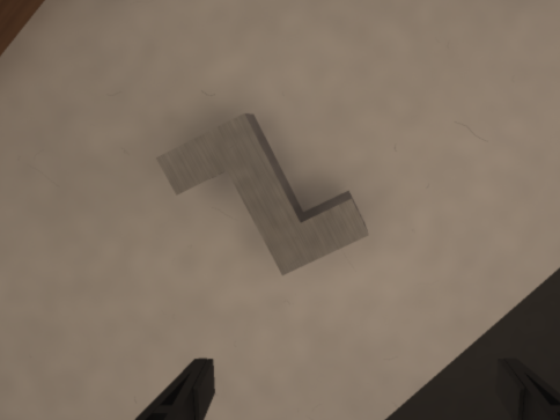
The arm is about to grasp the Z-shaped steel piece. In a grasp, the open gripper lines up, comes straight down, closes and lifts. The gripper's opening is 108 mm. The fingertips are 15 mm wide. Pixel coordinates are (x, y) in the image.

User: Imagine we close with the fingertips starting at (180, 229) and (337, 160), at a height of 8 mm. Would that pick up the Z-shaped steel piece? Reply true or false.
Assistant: true
